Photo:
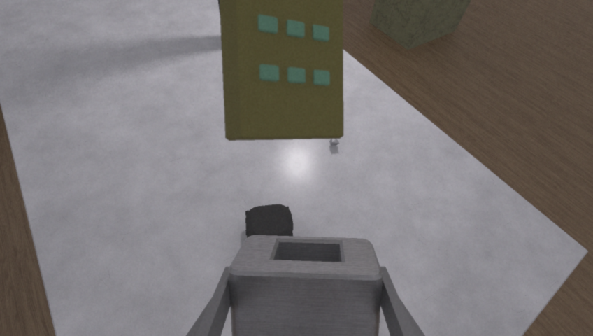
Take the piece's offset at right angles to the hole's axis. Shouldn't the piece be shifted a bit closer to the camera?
No
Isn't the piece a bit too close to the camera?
Yes
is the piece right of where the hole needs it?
no
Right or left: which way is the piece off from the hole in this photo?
It's off to the left.
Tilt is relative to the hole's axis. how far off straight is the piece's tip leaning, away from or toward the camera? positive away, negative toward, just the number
-7°
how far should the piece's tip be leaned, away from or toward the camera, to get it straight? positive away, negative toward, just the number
+7°
